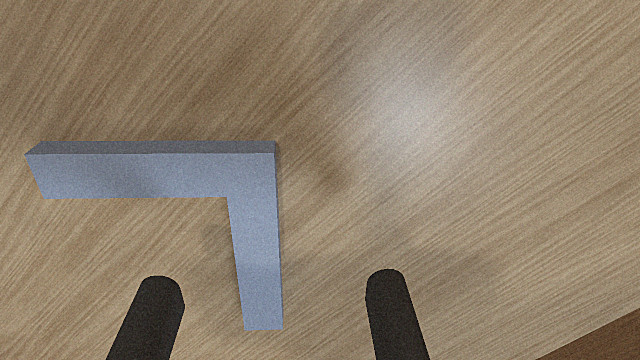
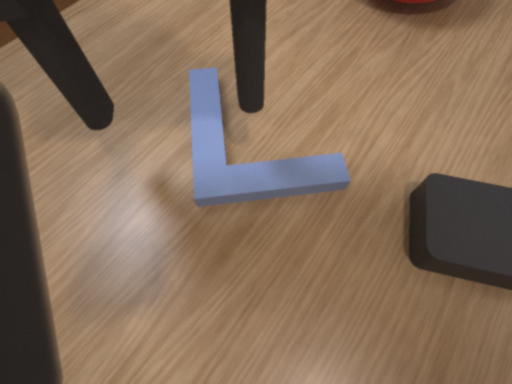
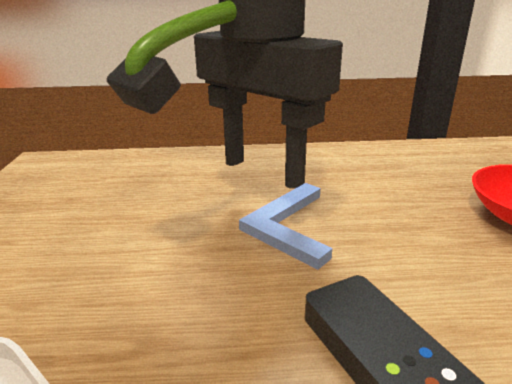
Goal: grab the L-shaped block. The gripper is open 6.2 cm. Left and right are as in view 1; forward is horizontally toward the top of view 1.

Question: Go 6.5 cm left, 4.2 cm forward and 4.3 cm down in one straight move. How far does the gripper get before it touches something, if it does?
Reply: About 7.4 cm
